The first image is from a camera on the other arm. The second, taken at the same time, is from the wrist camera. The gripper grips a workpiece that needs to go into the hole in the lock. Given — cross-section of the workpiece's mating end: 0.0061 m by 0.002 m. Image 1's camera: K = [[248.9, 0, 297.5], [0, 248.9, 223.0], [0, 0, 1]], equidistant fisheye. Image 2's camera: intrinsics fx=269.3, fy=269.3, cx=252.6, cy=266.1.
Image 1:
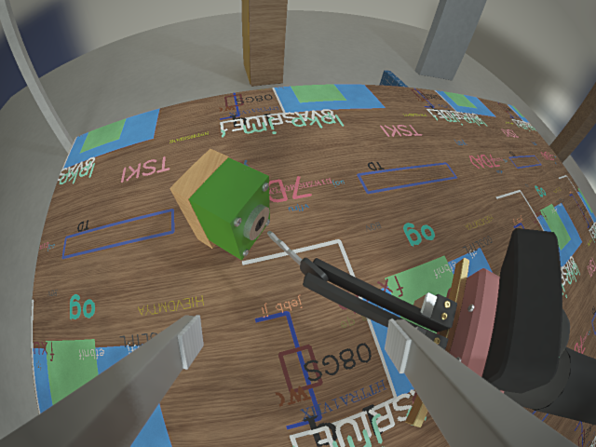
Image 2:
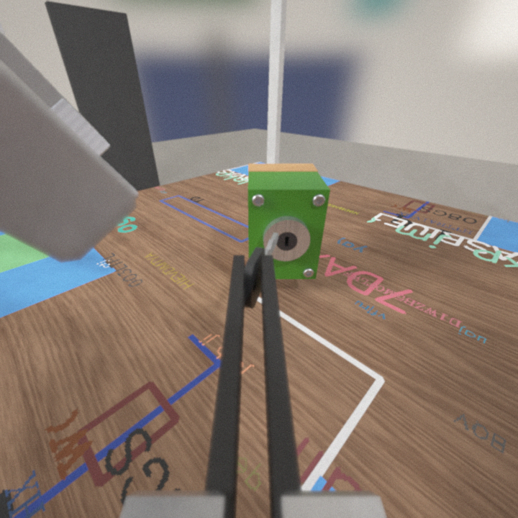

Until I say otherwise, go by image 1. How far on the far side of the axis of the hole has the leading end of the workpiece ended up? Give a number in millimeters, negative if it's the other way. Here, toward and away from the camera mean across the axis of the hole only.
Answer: -12.6

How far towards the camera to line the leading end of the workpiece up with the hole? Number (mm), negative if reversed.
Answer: -12.6

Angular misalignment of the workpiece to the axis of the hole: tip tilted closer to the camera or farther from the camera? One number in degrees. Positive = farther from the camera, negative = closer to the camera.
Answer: 9

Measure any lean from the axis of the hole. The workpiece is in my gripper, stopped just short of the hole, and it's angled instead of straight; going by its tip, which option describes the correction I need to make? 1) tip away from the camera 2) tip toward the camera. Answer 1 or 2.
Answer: 2

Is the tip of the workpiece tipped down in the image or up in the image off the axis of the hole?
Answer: up

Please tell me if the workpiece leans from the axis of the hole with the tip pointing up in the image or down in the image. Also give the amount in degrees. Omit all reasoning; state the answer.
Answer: up, 13°
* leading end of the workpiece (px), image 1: (268, 232)
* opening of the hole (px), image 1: (259, 223)
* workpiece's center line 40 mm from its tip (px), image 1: (313, 273)
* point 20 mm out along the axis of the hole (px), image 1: (283, 236)
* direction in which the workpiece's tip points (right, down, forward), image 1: [-0.71, -0.61, 0.35]
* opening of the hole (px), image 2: (286, 241)
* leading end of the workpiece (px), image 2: (276, 234)
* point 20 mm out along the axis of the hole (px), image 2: (290, 260)
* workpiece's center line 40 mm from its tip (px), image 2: (255, 277)
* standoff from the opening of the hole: 12.1 mm
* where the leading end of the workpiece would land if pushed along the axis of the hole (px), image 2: (274, 224)
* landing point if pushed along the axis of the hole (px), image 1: (253, 223)
